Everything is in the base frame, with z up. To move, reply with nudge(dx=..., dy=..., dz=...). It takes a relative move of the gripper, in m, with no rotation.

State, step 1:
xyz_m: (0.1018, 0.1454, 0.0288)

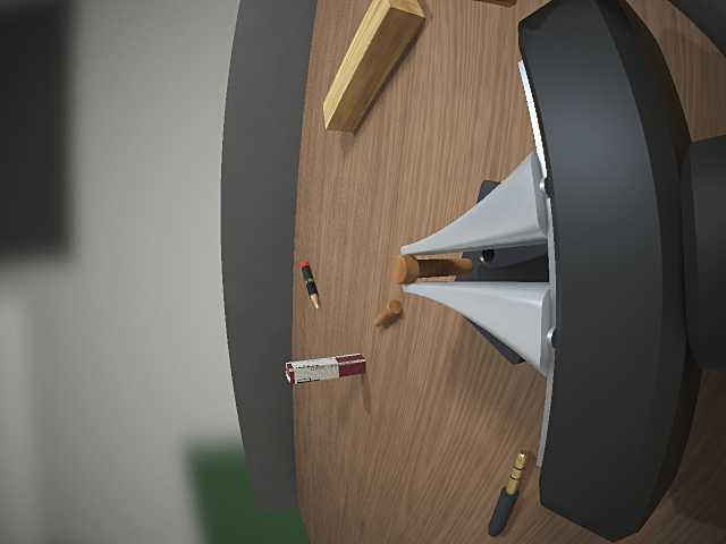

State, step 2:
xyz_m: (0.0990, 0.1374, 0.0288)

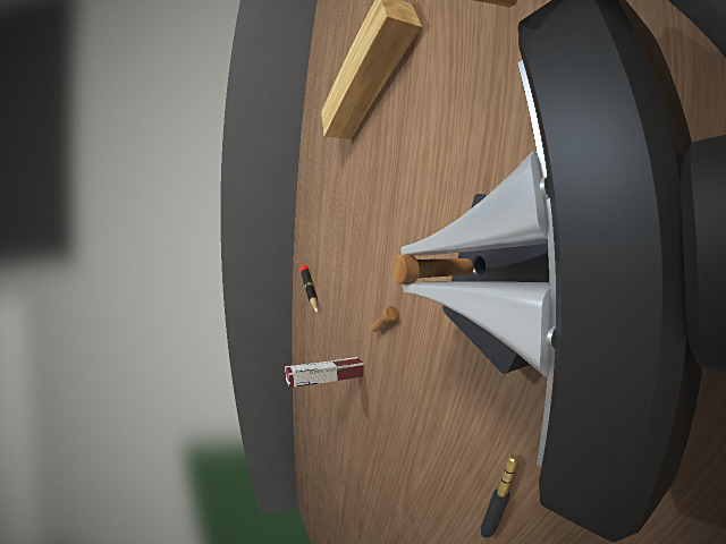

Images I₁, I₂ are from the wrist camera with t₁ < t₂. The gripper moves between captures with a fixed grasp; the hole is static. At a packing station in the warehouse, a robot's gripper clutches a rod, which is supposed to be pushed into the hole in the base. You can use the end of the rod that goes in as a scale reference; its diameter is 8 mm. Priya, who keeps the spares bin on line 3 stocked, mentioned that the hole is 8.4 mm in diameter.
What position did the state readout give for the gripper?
(0.0990, 0.1374, 0.0288)
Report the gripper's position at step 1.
(0.1018, 0.1454, 0.0288)
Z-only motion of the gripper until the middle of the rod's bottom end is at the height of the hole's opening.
nudge(dx=0.0000, dy=0.0000, dz=-0.0047)
